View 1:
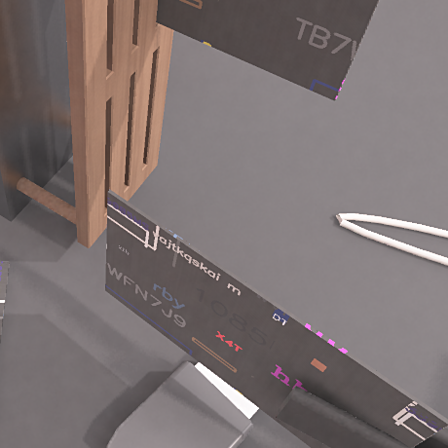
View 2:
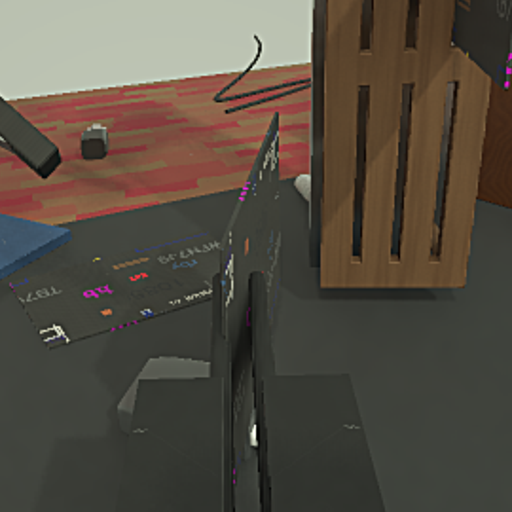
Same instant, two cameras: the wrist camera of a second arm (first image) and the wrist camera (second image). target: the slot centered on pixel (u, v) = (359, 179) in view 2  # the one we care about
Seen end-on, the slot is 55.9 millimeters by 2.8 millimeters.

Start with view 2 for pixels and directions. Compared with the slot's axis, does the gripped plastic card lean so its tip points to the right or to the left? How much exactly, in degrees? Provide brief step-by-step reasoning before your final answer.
Tip at [277, 204]
50 mm back along its center line: [254, 286]
If it were straight, that would be at [273, 286]
The difference has a component of 19.4 px to the left
At about 4.39 px/mm, that's 19.4 / 4.39 = 4.4 mm
Its tail end leans asin(4.4 / 50) = 5° that way, so its tip points to the right
Answer: Right, 5°
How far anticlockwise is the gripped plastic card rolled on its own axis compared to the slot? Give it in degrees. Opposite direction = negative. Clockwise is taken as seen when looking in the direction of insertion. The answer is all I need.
0
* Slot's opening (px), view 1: [108, 162]
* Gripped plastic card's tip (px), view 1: [106, 245]
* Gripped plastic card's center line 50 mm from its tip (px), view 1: [260, 357]
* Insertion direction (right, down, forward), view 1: [-0.82, -0.46, 0.35]
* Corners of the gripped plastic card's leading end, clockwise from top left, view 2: [275, 116], [278, 116], [280, 282], [277, 282]
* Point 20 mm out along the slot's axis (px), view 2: [365, 204]
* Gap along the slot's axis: 16.1 mm
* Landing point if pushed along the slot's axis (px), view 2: [279, 184]
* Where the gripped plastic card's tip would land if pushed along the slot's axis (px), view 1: [61, 218]
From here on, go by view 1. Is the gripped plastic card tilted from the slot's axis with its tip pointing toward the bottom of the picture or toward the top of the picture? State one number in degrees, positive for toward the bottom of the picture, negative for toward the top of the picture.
-4
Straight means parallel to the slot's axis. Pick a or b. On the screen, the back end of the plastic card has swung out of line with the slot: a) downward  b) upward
a
